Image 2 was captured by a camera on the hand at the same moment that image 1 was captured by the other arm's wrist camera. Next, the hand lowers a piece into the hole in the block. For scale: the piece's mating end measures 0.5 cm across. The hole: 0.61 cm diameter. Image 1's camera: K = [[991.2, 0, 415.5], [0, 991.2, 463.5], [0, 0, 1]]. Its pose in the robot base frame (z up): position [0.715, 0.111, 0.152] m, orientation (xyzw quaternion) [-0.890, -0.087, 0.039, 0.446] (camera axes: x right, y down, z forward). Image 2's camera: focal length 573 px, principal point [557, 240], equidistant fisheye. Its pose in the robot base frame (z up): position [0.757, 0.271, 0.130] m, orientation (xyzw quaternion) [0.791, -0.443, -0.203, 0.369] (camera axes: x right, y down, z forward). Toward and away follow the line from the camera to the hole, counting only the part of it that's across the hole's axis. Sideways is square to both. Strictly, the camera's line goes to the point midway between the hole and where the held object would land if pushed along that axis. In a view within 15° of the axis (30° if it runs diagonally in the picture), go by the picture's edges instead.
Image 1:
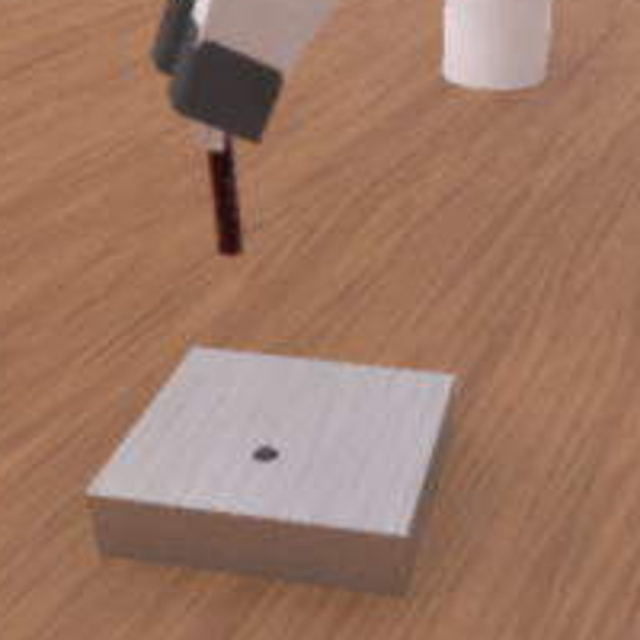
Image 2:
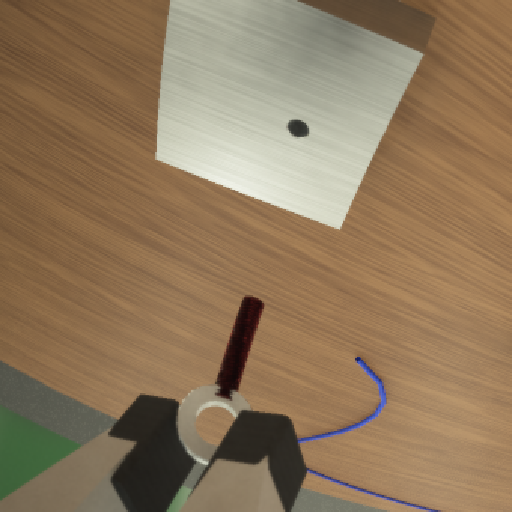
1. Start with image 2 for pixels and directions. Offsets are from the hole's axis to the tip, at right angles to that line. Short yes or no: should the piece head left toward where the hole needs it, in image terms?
Yes

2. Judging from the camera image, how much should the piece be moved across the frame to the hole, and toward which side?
6 mm toward the left
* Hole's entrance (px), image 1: [265, 453]
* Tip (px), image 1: [231, 251]
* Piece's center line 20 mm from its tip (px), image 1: [219, 148]
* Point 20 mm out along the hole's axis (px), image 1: [258, 378]
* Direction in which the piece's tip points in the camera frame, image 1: [-0.01, 0.80, 0.60]
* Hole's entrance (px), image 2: [297, 129]
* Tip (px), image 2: [253, 301]
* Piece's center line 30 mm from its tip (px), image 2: [214, 435]
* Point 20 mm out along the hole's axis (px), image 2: [273, 182]
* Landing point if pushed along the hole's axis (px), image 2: [317, 138]
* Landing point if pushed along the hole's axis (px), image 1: [255, 468]

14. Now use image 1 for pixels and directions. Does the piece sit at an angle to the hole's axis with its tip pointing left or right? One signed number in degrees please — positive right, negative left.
0

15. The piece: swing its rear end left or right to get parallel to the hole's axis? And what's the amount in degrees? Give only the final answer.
0°

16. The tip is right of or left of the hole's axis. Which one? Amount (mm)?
Left, 3 mm

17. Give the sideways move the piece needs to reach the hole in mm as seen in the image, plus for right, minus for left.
+3 mm
